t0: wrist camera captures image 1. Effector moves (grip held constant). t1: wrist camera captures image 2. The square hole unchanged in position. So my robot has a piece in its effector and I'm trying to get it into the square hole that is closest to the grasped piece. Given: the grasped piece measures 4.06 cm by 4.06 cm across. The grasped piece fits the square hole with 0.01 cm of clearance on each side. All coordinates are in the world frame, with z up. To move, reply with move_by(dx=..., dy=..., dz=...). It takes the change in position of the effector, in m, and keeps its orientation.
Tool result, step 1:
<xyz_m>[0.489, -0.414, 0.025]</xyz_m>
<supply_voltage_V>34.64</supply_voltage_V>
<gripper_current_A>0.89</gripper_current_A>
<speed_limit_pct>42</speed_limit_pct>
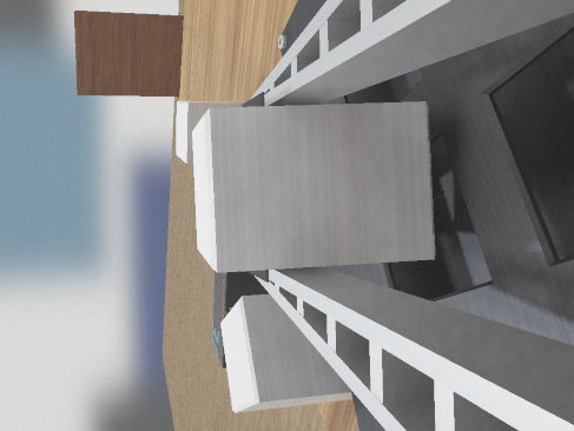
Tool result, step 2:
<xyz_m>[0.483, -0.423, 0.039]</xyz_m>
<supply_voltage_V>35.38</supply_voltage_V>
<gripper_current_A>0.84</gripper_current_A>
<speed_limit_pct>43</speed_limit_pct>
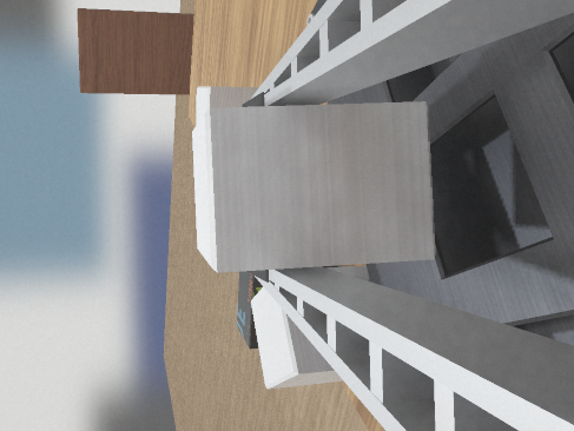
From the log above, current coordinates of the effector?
[0.483, -0.423, 0.039]
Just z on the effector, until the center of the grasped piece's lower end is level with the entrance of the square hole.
move_by(dx=0.000, dy=0.000, dz=-0.019)
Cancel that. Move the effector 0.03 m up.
move_by(dx=0.000, dy=0.000, dz=0.030)
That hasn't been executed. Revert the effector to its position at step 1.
move_by(dx=0.006, dy=0.009, dz=-0.014)
